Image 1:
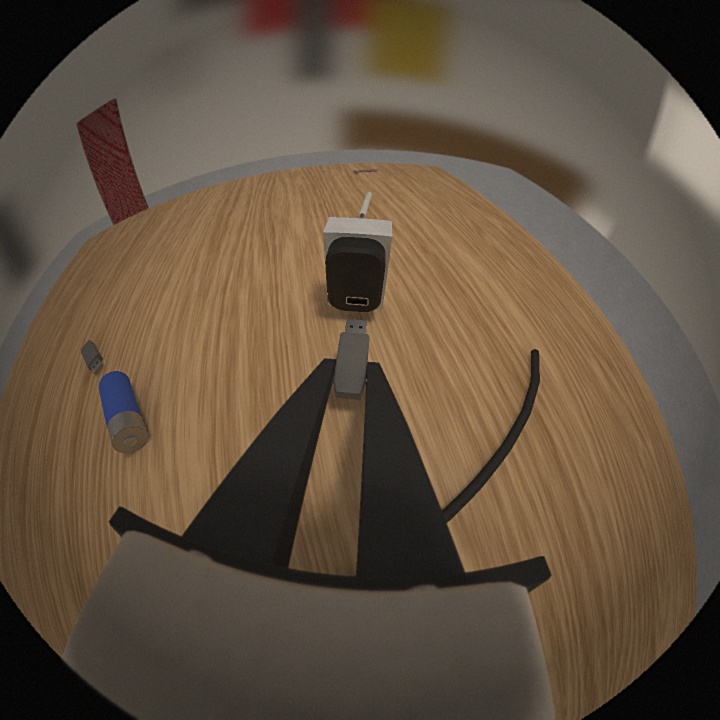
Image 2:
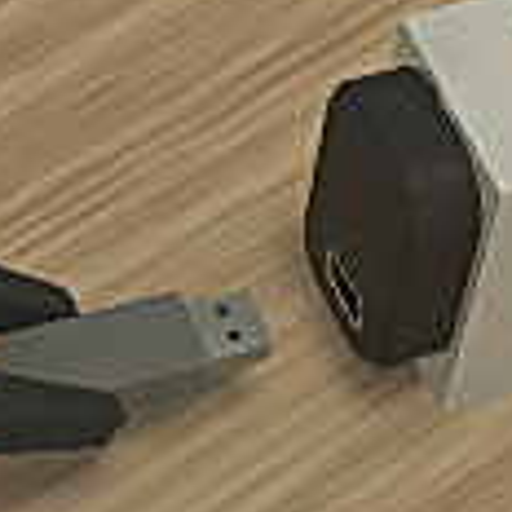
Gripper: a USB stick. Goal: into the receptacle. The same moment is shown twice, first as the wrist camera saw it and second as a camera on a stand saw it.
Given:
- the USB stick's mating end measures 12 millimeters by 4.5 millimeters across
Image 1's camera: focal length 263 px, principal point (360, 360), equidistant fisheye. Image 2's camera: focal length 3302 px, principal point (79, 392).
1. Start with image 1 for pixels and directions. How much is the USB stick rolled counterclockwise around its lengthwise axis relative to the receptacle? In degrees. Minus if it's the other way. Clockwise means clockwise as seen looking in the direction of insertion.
0

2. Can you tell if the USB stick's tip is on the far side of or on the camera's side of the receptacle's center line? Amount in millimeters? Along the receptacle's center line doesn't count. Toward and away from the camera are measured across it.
1.8 mm to the far side

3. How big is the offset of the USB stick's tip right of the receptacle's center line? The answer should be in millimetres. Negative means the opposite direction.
+1.2

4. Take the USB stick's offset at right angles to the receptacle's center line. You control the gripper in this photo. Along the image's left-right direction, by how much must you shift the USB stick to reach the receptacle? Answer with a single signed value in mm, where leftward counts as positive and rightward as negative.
+1.2 mm
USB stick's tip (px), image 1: (356, 322)
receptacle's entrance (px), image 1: (357, 301)
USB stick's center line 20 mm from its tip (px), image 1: (353, 349)
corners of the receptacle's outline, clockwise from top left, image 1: (347, 297), (367, 298), (367, 304), (347, 303)
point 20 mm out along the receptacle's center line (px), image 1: (354, 325)
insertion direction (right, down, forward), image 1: [0.07, -0.83, 0.55]
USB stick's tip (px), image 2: (258, 323)
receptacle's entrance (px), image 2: (344, 288)
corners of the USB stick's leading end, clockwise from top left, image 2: (246, 287), (273, 343), (270, 359), (243, 304)
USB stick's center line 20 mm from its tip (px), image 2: (147, 352)
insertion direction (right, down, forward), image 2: [0.93, -0.25, 0.26]
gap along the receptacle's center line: 15.9 mm
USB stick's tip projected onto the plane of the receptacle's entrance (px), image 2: (345, 300)
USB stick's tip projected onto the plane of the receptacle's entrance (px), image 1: (358, 303)
